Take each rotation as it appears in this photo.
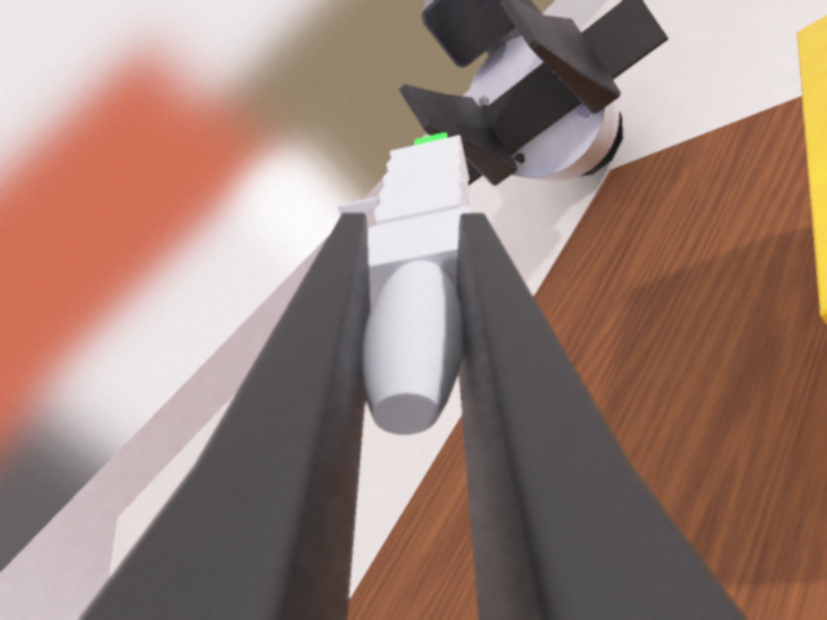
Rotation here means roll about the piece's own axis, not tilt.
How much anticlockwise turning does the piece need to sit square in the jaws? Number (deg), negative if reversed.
-14
